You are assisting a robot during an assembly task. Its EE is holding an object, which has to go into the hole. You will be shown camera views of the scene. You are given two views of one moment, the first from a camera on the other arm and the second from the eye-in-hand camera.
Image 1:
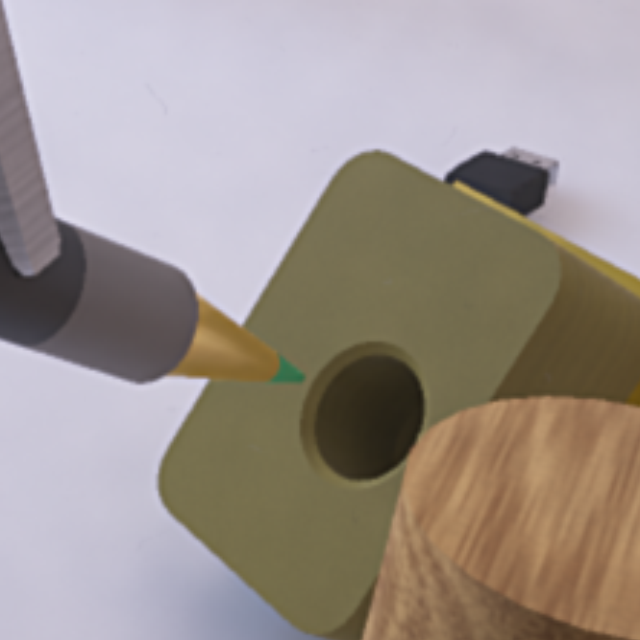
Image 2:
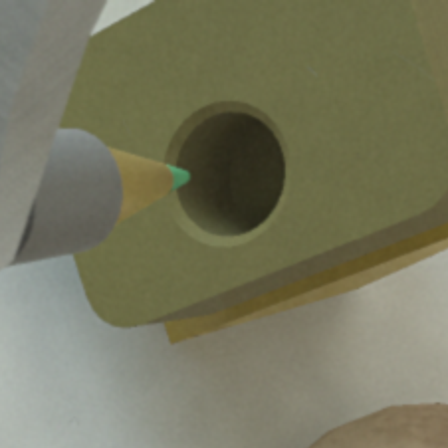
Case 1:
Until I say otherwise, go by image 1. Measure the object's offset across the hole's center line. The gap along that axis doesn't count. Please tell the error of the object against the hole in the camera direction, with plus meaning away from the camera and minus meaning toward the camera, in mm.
-1.2 mm

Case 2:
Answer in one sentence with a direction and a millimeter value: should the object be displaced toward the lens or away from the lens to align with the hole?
It should be displaced 1.2 mm away from the lens.

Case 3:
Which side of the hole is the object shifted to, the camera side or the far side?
The camera side, 1.2 mm.

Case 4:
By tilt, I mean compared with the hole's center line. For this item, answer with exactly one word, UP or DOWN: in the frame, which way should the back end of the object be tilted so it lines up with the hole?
UP

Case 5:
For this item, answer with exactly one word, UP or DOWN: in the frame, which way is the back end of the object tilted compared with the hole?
DOWN

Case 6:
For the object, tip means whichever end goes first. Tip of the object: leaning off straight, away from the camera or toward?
Away

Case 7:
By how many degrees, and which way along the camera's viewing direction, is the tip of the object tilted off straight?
3° away from the camera

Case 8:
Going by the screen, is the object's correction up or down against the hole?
The correction is down on the screen.
